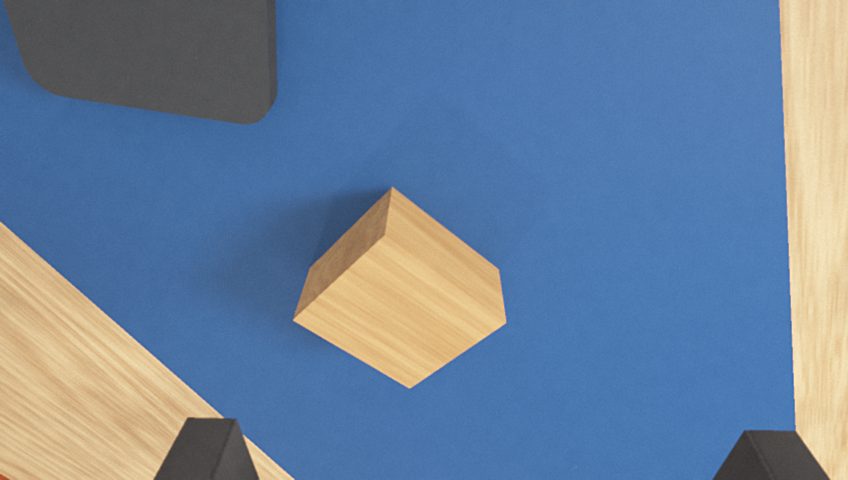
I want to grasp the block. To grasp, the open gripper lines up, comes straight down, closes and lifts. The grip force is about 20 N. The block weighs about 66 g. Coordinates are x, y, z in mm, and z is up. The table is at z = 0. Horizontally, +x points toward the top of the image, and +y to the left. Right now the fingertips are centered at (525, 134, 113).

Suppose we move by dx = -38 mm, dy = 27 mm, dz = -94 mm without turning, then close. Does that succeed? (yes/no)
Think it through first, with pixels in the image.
Open fingertips: (275, 283) and (514, 286)
Their height above the table: 19 mm
Way in: clear.
The fingers overlap it by 13 mm from their tips.
Width at the pads: 82 mm
Once gripped, the pads press on it head-on.
Weight: about 66 g
Center of mass: (401, 293), 6 mm horizontally from the middle of where it's gripped
The pads can hold that.
Answer: yes

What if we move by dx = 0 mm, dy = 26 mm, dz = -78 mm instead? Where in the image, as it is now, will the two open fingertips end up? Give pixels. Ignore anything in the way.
(243, 228) and (534, 232)

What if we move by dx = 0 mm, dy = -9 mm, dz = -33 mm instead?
(321, 333) and (699, 339)

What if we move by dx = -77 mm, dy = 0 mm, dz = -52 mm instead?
(333, 436) and (587, 441)
